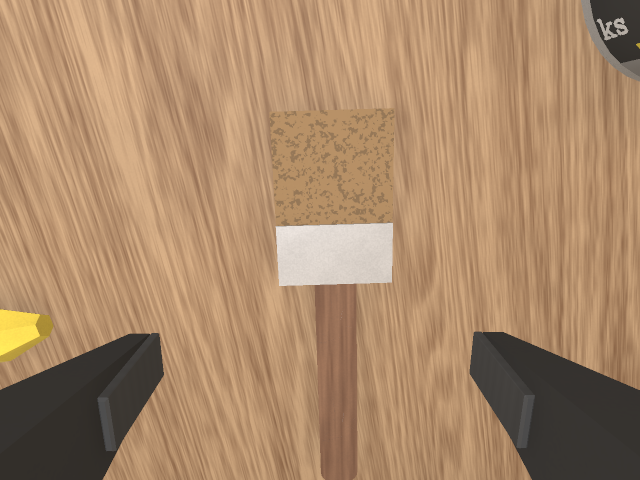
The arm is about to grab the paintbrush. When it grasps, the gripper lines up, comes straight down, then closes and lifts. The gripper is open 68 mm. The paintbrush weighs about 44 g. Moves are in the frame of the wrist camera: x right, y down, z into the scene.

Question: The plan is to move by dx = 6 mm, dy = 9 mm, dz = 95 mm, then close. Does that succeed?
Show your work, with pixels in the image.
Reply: Open fingertips: [256, 314] and [405, 314]
Their height above the table: 6 mm
Way in: clear.
The fingers overlap it by 6 mm from their tips.
Width at the pads: 17 mm
Once gripped, the pads press on it head-on.
Weight: about 44 g
Center of mass: [334, 275], 19 mm horizontally from the middle of where it's gripped
The pads can hold that.
Answer: Yes

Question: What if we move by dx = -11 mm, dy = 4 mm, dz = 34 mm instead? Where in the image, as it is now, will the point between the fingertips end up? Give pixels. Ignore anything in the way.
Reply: [281, 336]

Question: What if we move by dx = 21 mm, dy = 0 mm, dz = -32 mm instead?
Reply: [466, 415]
